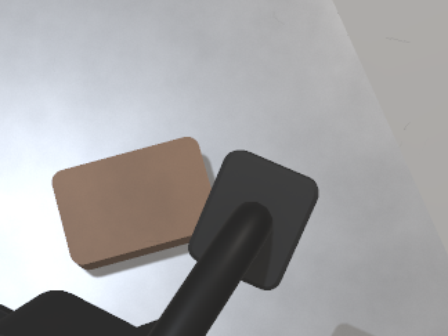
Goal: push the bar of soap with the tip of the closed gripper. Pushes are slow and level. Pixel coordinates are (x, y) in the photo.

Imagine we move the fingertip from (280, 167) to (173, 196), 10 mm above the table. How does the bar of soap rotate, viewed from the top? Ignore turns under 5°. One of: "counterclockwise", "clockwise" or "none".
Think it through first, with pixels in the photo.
In the photo, it goes mostly left.
The center of mass is at (136, 204).
The push's line passes through the center of mass.
Pushing left, through the center of mass, slides it with almost no turn.
Answer: none
